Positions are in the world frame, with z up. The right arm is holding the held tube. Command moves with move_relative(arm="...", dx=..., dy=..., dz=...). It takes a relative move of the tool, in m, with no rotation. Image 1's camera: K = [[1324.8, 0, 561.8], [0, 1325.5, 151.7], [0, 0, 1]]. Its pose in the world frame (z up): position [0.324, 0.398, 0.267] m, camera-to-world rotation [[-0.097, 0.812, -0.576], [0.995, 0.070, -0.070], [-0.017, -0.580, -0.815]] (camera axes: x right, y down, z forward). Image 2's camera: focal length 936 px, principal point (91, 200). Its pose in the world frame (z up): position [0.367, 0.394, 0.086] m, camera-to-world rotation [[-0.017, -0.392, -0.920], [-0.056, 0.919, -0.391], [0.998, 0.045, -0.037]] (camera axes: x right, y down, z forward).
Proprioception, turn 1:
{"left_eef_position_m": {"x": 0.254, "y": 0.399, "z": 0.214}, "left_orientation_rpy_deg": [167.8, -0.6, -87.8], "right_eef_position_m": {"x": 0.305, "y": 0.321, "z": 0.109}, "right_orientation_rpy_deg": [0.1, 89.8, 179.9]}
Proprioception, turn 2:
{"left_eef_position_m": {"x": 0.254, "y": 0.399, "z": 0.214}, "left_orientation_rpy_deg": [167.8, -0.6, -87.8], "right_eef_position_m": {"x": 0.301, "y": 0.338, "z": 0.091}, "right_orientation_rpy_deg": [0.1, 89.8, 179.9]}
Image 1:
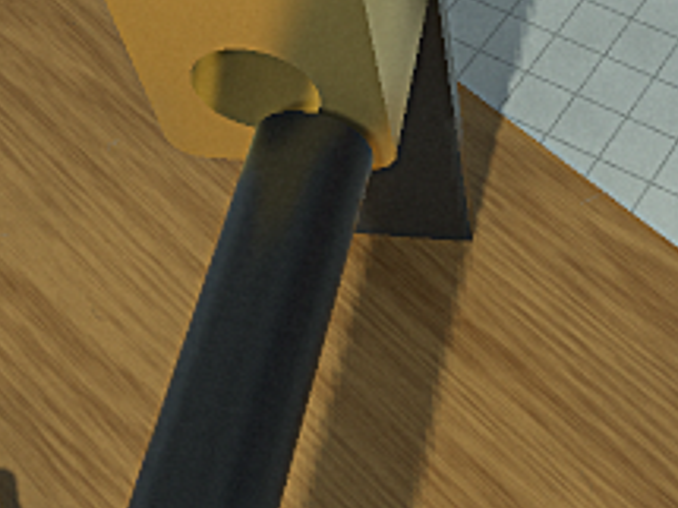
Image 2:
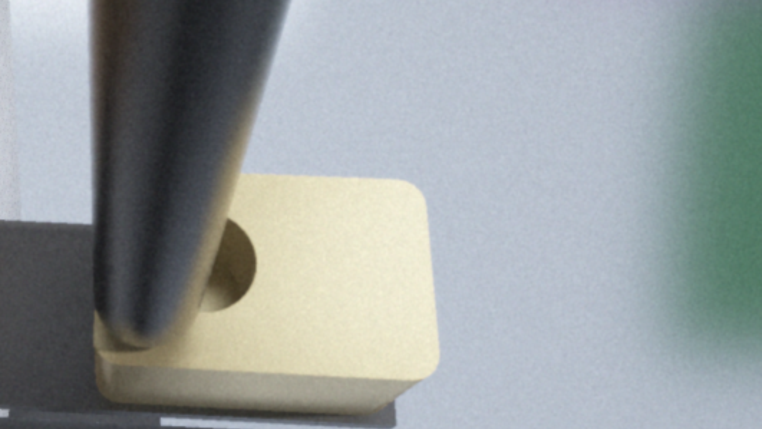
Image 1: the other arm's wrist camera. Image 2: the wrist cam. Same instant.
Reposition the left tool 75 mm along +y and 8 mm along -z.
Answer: move_relative(arm="left", dx=0.000, dy=0.075, dz=-0.008)
